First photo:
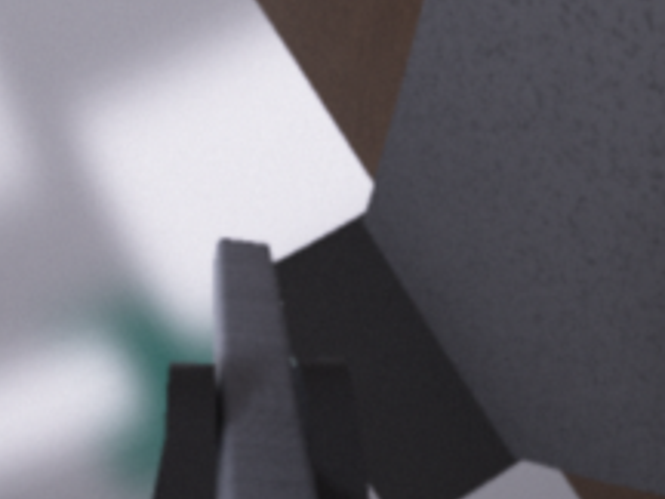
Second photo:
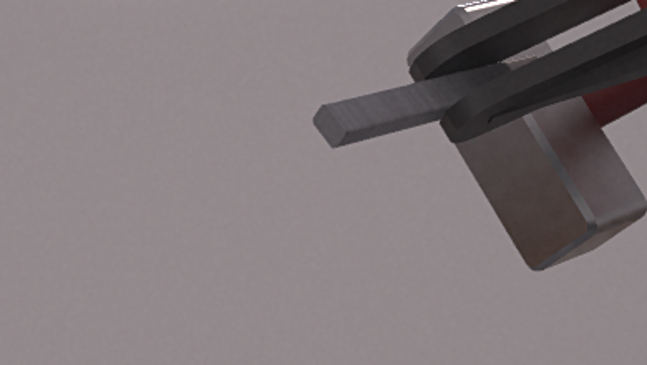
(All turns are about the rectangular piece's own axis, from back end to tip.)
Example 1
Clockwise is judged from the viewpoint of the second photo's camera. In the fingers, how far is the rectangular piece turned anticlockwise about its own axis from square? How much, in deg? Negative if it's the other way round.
9.5
